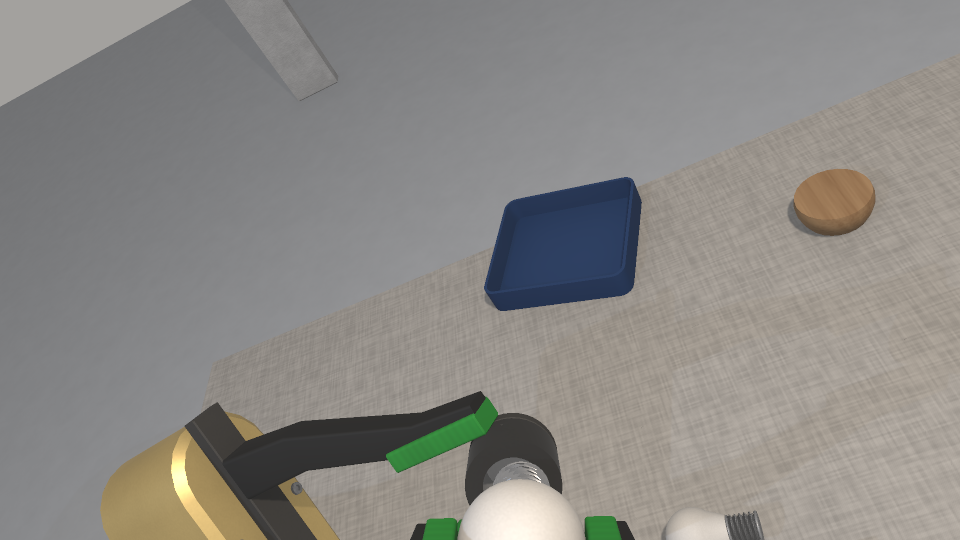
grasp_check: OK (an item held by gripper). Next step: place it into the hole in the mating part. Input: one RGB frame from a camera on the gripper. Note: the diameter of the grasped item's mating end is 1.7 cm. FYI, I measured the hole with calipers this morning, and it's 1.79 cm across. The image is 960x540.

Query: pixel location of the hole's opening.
(513, 486)

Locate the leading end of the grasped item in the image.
(521, 487)

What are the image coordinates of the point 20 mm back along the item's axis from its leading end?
(521, 517)

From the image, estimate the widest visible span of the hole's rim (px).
61

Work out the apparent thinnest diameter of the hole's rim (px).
57

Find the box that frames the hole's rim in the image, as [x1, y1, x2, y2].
[483, 457, 544, 515]

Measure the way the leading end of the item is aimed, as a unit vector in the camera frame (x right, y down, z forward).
[0.06, -0.10, 0.99]

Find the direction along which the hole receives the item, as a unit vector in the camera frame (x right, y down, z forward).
[0.04, -0.15, 0.99]

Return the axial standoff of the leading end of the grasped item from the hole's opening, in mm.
1

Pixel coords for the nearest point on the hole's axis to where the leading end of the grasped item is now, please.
(513, 487)

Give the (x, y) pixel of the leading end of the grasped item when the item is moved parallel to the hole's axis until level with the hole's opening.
(521, 486)

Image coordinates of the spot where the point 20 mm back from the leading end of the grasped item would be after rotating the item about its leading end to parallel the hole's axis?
(522, 521)

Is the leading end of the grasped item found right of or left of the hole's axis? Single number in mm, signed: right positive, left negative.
2

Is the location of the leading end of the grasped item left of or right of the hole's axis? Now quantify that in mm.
2 mm right

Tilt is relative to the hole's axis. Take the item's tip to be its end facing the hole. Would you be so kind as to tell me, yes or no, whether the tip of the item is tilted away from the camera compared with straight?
Yes
